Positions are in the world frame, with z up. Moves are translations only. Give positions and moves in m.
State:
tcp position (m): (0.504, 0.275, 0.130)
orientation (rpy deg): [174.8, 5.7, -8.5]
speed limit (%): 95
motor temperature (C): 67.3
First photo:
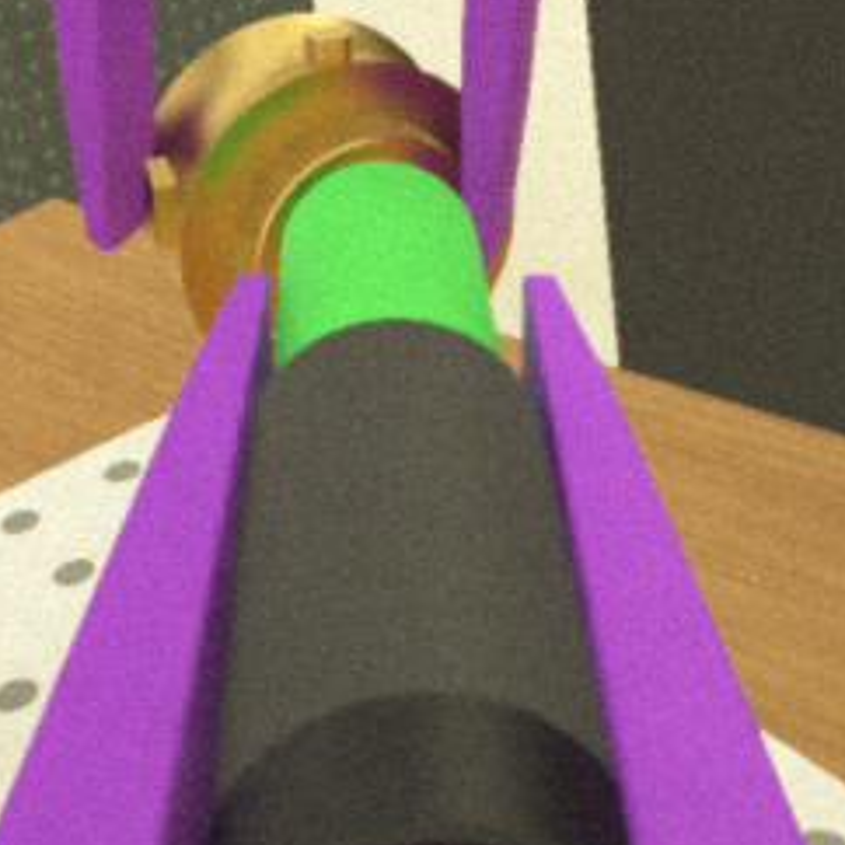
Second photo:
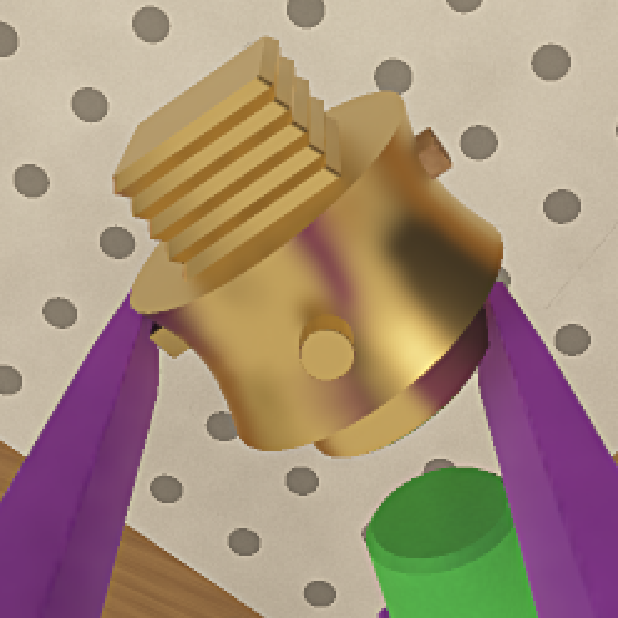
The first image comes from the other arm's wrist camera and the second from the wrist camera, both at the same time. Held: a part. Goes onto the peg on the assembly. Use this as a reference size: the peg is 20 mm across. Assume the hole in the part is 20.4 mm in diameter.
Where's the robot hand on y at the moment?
0.275

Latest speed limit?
95%

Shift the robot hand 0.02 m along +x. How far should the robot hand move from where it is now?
(0.020, 0.000, 0.000)
